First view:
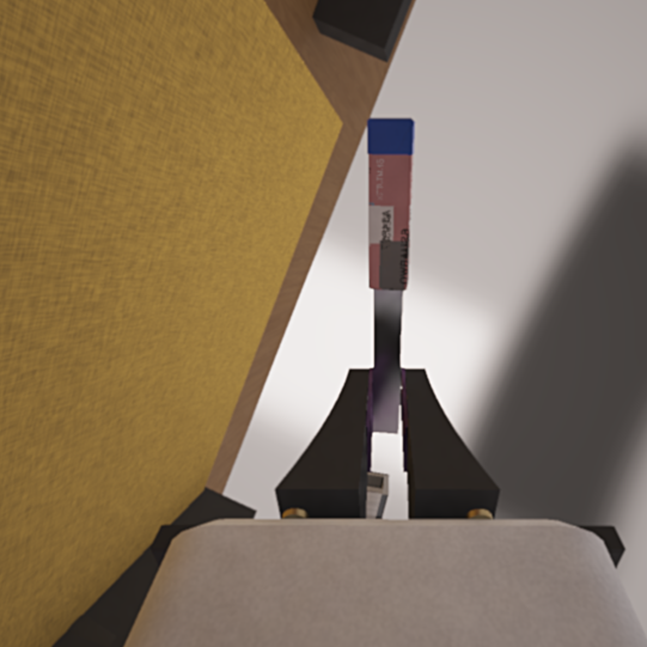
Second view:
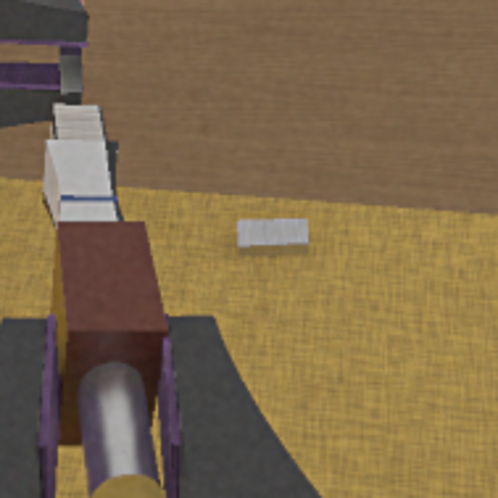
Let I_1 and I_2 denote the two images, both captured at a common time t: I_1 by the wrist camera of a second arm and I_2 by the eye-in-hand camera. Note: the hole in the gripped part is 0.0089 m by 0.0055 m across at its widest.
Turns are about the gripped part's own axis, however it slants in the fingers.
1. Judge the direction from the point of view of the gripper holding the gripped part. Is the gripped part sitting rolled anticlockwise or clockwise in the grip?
Clockwise
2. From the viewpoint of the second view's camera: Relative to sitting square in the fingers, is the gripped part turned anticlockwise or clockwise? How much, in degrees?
Clockwise, 5.6°
